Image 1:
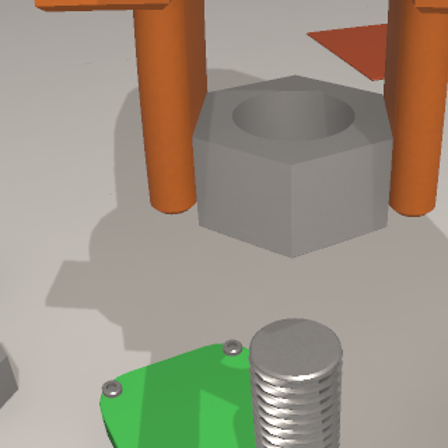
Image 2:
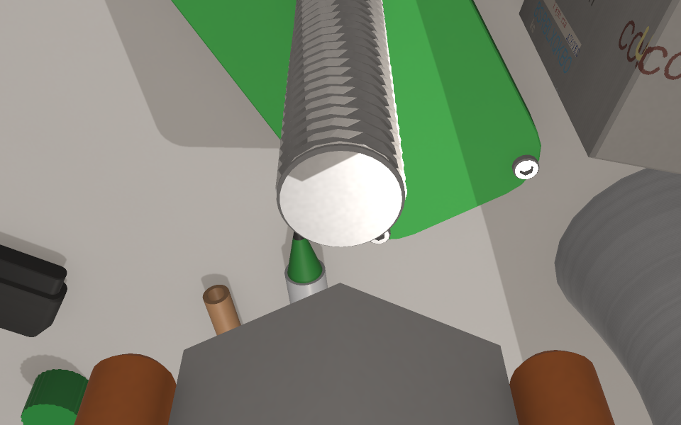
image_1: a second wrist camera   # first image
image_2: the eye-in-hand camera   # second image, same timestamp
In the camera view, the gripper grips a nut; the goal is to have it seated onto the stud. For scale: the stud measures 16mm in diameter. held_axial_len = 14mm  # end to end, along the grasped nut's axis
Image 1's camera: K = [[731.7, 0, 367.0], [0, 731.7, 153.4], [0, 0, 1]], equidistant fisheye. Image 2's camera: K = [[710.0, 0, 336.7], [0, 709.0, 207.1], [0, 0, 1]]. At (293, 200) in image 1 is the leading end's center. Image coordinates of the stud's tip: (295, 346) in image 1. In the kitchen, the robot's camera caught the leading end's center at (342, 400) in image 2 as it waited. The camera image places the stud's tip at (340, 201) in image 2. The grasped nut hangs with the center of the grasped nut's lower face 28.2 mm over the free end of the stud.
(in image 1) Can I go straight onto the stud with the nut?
Yes. It's lined up and straight, so guide it straight on.
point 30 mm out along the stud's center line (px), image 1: (293, 189)
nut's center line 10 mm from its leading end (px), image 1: (293, 137)
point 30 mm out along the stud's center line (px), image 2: (342, 418)
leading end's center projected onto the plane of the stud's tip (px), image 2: (341, 201)
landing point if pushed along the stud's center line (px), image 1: (295, 345)
